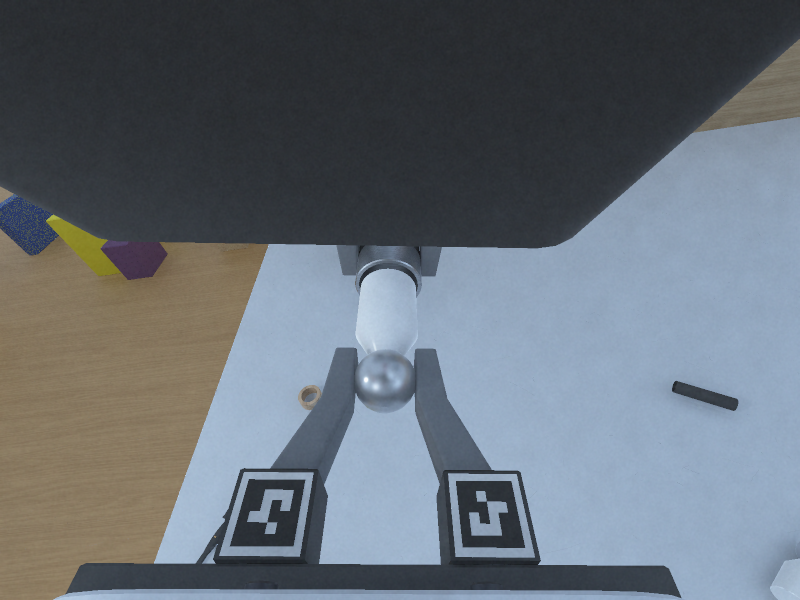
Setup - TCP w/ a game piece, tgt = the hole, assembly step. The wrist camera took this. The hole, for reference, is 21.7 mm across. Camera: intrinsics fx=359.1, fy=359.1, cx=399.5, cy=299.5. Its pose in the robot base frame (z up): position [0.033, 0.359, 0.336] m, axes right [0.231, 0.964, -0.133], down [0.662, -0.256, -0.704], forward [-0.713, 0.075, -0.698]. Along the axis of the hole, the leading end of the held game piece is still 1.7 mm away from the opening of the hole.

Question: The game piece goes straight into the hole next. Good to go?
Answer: Yes. It's lined up and straight, so push it straight in.

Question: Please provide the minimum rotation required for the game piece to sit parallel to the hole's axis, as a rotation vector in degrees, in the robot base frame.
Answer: [0, 0, 0]

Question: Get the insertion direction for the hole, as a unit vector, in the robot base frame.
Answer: [-0.97, 0.23, 0.00]

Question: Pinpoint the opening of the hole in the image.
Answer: [388, 285]

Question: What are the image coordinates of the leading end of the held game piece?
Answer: [388, 289]

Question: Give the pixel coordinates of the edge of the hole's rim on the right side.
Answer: [417, 286]

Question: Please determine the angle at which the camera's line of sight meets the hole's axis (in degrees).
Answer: 42

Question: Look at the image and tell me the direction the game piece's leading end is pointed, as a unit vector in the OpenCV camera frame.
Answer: [0.00, -0.70, 0.71]

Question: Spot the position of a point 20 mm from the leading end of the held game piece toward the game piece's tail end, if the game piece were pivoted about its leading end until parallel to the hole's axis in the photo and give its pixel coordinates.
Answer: [386, 330]

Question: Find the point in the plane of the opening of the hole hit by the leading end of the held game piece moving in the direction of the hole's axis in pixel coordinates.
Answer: [388, 285]
